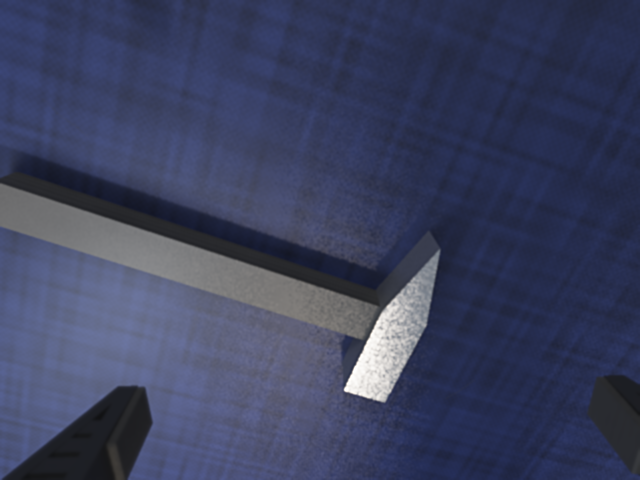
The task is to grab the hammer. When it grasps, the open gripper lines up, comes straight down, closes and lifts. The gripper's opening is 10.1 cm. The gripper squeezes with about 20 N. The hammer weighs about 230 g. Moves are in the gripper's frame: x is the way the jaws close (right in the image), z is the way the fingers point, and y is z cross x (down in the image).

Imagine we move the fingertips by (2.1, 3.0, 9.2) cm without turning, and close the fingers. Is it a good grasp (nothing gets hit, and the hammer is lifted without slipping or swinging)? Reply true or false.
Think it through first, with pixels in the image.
Open fingertips: (279, 308) and (507, 302)
Their height above the table: 1.1 cm
Way in: a finger hits the hammer at (278, 312).
Answer: false

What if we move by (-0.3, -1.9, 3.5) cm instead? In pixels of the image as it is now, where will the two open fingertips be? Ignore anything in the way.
(172, 264) and (525, 256)

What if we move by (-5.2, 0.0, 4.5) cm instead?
(37, 307) and (349, 300)

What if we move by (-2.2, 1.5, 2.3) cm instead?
(111, 388) and (459, 381)
